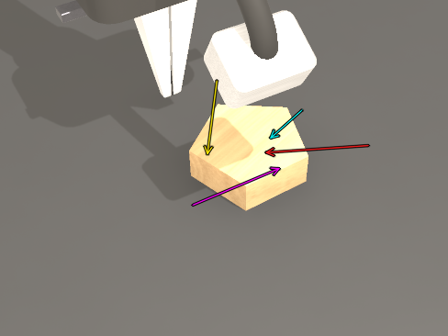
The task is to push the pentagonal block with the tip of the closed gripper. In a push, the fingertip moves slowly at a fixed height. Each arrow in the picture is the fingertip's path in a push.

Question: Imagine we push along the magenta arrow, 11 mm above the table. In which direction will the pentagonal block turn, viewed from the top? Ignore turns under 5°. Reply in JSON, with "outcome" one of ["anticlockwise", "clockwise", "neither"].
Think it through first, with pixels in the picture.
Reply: The push goes from [192, 205] to [278, 168].
In the picture, it goes mostly right.
The center of mass is at [249, 152].
The push's line passes below the center of mass.
Pushing right, below the center of mass, turns it counterclockwise.
Answer: {"outcome": "anticlockwise"}
